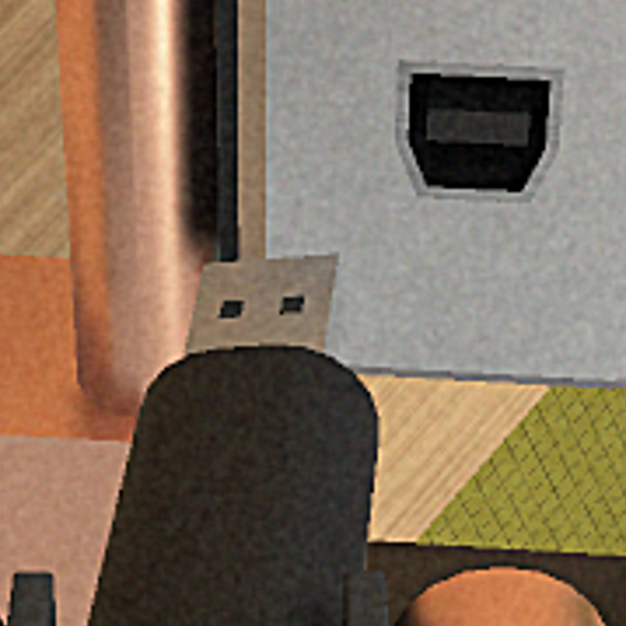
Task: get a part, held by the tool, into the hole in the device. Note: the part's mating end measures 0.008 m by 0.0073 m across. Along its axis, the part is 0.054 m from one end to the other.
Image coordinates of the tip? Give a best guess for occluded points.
(280, 309)

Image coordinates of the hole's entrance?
(477, 133)

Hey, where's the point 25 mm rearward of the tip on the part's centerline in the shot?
(235, 560)

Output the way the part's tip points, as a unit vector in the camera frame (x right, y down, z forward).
[0.08, -0.58, 0.81]

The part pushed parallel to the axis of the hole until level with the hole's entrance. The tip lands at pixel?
(302, 187)

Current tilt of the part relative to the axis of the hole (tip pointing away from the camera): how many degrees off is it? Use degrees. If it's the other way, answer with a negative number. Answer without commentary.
0

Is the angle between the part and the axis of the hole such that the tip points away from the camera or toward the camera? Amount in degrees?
0°

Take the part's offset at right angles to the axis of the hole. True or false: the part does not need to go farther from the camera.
True

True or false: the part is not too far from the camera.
False

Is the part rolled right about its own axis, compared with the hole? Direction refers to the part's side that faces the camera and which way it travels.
no

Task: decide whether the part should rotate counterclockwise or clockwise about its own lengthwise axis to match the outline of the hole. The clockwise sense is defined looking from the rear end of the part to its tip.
clockwise

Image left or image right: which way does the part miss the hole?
Image left

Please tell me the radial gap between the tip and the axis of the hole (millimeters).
11.9 mm
